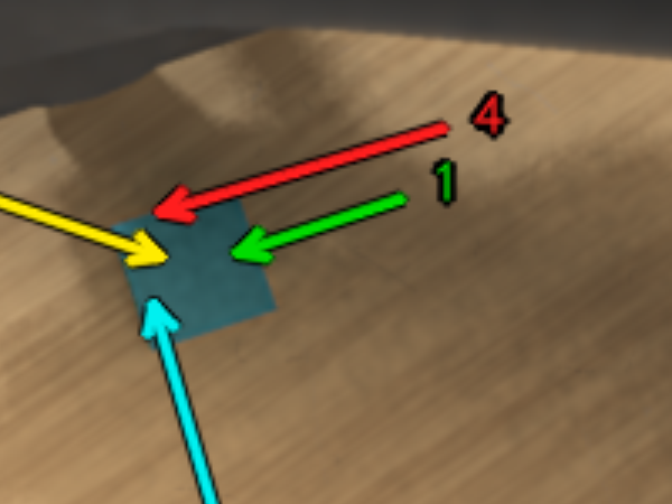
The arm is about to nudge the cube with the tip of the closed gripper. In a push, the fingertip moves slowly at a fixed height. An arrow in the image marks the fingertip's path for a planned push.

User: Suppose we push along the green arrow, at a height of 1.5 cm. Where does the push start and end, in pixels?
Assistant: From (401, 198) to (237, 253)

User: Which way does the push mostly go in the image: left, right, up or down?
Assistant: left

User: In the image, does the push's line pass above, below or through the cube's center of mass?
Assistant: Through it

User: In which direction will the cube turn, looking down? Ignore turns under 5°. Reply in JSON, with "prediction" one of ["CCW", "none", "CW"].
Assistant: {"prediction": "none"}
